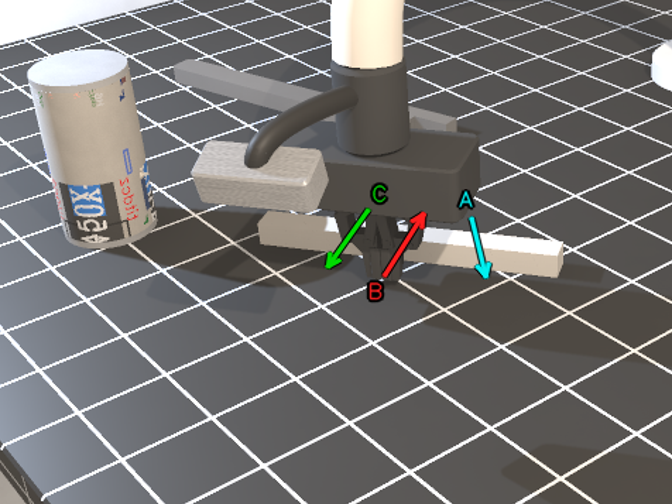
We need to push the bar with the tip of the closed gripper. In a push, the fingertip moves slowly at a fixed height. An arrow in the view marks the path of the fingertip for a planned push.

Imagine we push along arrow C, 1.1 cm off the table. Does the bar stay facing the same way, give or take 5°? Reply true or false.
false
